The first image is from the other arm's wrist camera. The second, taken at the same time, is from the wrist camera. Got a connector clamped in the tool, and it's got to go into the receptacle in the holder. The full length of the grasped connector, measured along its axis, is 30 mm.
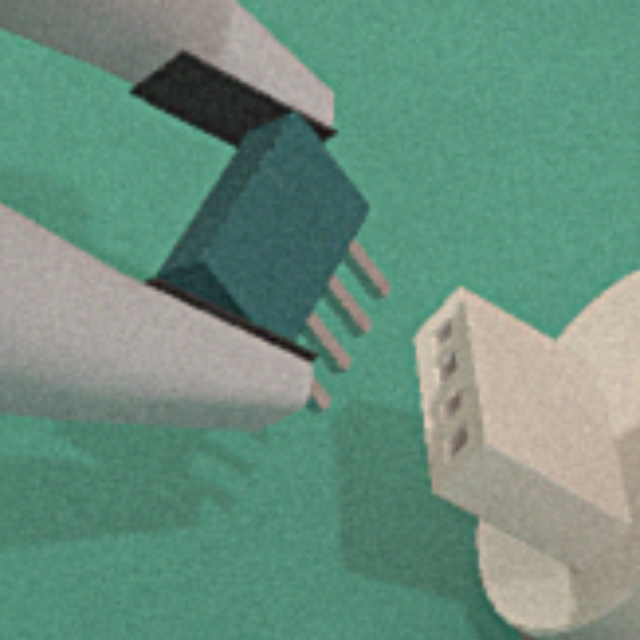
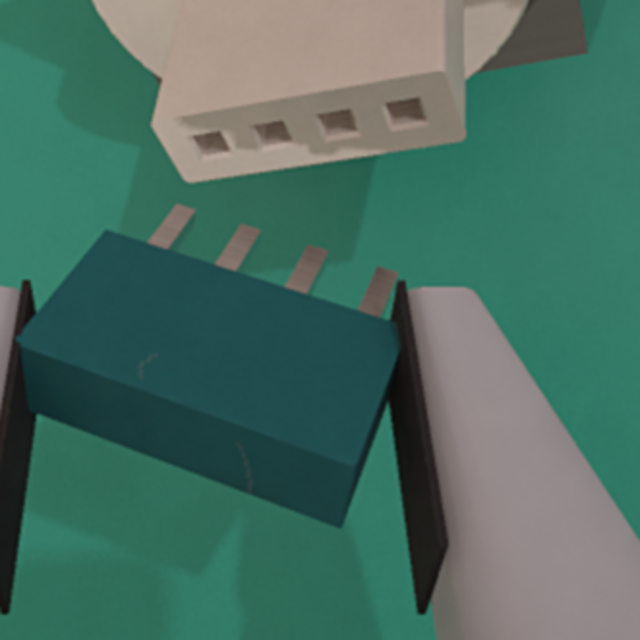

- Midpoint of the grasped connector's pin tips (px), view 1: (353, 348)
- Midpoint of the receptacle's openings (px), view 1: (448, 386)
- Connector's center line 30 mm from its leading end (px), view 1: (229, 192)
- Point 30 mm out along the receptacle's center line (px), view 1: (275, 289)
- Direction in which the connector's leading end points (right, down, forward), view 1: [0.59, 0.75, 0.31]
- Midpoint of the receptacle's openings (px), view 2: (304, 131)
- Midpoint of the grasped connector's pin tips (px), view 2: (283, 245)
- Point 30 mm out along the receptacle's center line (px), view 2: (279, 349)
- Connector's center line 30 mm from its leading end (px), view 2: (176, 430)
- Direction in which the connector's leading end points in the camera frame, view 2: [0.37, -0.51, 0.77]
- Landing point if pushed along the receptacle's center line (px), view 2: (294, 155)
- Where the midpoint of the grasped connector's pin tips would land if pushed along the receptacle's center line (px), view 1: (430, 391)
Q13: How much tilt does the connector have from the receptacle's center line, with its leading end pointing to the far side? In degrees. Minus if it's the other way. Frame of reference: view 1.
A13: 3
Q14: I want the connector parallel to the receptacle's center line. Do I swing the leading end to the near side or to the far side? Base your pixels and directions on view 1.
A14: Near side
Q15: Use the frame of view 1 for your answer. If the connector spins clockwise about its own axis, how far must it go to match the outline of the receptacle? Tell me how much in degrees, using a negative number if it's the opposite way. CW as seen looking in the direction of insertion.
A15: -22
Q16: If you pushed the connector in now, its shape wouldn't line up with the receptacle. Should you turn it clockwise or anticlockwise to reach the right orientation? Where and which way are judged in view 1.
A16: Turn it anticlockwise.
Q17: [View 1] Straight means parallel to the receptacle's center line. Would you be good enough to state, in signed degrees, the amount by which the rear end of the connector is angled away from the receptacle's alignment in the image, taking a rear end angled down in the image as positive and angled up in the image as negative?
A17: -20°
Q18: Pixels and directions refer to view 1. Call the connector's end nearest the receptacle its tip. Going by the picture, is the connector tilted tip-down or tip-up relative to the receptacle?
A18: tip-down
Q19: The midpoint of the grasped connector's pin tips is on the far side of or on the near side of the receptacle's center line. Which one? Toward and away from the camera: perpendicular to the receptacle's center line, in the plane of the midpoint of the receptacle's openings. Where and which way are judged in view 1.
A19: Far side
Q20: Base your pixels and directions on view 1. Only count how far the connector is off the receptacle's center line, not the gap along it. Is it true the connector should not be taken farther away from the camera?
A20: Yes
